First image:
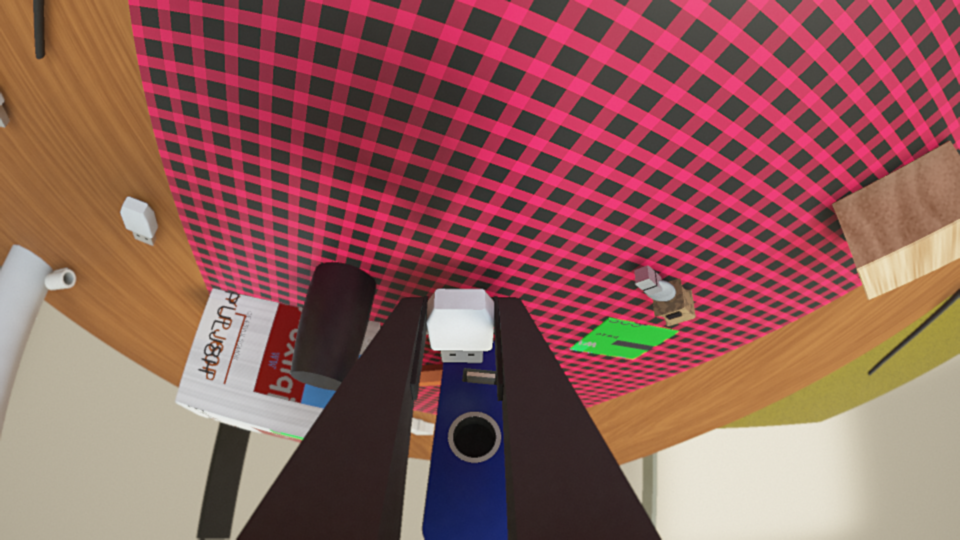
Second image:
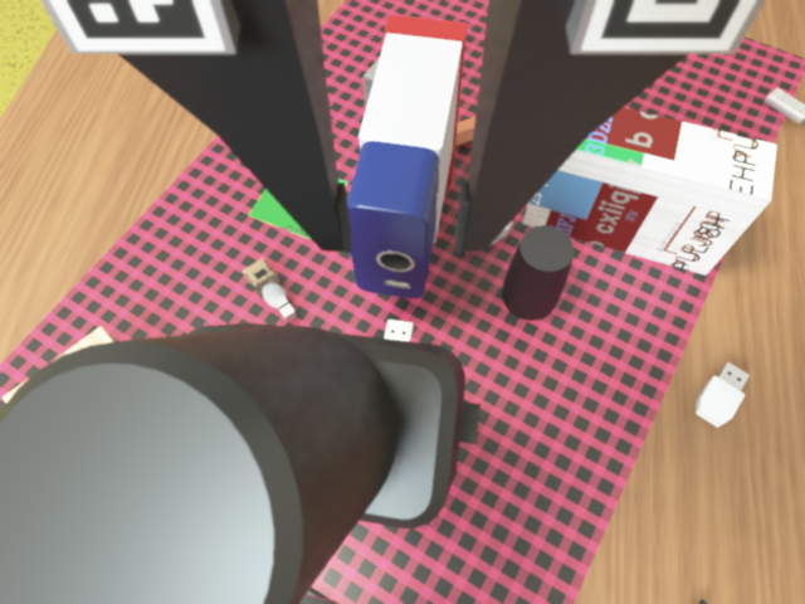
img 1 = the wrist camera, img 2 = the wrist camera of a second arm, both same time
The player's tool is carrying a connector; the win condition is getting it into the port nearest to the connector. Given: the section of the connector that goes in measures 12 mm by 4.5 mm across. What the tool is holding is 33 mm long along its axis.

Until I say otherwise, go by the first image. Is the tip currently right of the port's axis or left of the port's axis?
Left
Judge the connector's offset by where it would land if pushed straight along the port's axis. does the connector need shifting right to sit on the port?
yes
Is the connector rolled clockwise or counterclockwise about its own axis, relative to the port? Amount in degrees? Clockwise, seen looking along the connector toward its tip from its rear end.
Counterclockwise, 6°
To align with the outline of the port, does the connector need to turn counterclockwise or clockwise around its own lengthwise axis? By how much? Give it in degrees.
Clockwise, 6°
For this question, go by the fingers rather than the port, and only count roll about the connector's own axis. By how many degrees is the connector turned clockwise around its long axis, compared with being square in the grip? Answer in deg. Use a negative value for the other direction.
0
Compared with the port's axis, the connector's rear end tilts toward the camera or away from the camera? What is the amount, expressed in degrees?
Away, 4°
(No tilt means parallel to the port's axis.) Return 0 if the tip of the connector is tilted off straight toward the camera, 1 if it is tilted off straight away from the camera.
0
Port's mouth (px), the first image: [480, 376]
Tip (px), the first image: [462, 355]
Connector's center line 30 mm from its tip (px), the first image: [460, 305]
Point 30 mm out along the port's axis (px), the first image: [482, 345]
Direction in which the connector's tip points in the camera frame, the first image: [-0.01, 0.59, 0.81]
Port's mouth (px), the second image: [396, 284]
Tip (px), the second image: [401, 322]
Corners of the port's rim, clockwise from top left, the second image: [383, 279], [409, 283], [409, 288], [383, 284]
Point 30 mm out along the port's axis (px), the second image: [384, 340]
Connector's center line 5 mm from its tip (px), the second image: [399, 332]
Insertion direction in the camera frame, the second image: [0.18, -0.88, 0.44]
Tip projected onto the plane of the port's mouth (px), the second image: [408, 285]
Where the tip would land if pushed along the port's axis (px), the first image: [463, 374]
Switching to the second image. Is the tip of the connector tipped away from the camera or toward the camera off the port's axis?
Toward
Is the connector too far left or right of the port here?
right
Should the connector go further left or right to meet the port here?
left
